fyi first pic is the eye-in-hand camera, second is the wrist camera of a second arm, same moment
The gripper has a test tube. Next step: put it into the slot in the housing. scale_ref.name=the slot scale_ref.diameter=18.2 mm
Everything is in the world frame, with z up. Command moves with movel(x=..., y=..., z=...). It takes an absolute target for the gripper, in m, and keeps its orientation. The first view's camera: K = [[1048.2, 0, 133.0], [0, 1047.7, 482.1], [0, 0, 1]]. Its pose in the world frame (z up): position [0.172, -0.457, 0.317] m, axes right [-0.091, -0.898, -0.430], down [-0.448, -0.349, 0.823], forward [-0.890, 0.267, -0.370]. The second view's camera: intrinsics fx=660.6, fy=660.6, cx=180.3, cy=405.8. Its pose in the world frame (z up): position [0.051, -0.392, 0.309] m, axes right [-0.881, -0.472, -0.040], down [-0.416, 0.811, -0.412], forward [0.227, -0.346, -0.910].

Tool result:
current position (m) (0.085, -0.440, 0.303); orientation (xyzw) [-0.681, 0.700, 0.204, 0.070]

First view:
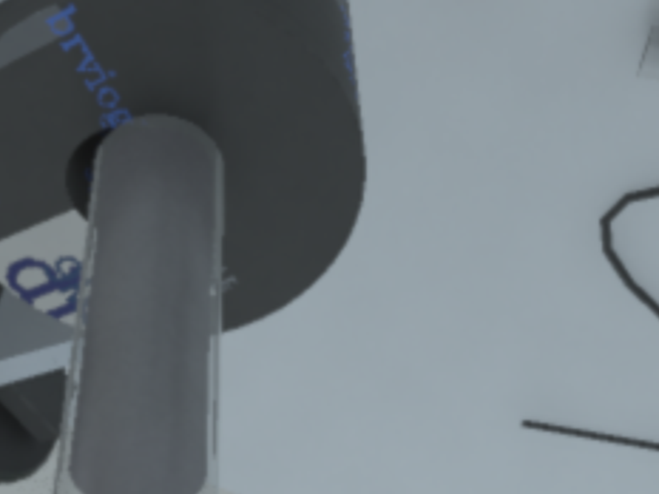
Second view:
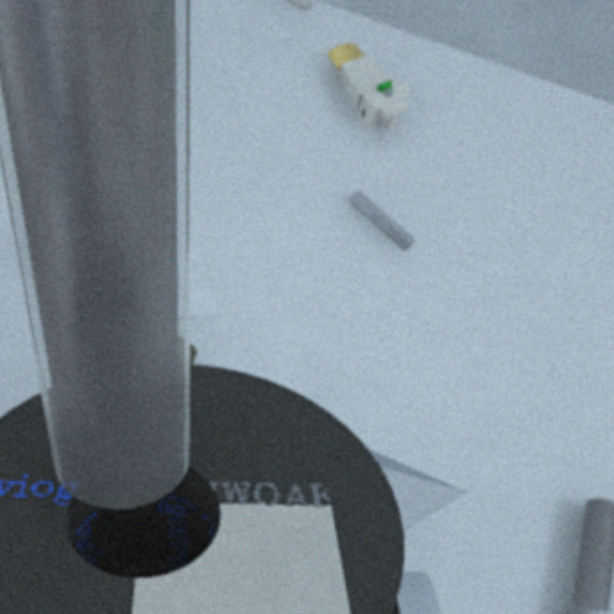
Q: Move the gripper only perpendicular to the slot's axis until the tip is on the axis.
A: movel(x=0.080, y=-0.437, z=0.305)
